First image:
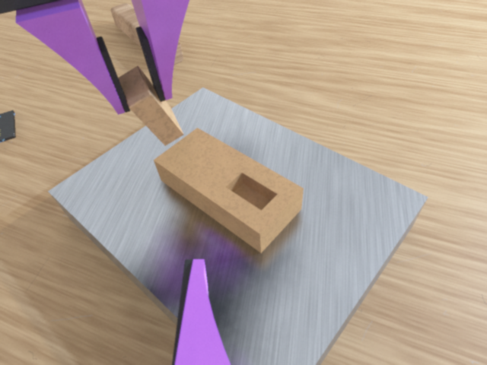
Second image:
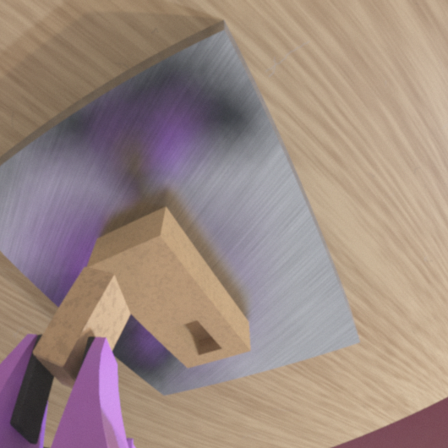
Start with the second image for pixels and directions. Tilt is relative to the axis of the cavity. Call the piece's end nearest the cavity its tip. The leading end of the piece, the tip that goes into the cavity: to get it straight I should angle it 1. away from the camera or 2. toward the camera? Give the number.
1
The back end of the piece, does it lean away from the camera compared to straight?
Yes
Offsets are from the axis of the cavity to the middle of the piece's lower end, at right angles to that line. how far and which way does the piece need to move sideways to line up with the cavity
30 mm right
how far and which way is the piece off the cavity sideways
30 mm left
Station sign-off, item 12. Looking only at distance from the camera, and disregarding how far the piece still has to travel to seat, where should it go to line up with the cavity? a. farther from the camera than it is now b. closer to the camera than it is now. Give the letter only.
a
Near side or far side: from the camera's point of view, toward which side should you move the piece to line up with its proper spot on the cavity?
Far side
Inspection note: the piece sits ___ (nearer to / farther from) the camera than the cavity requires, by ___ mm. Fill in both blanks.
Nearer to, 34 mm
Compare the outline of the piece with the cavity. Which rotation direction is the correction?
Counterclockwise
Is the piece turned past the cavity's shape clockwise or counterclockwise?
clockwise
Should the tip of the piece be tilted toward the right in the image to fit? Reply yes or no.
no
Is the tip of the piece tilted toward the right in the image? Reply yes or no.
yes
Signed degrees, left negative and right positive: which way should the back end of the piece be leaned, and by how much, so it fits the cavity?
+16°
